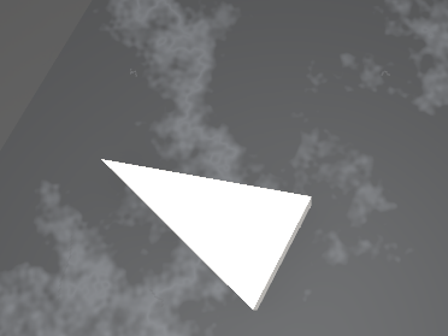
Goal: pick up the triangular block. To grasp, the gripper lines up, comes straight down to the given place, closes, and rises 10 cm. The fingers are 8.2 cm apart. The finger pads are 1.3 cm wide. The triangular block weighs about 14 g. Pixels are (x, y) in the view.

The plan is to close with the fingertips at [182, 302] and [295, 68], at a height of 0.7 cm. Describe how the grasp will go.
It's held firmly, and lifts cleanly.
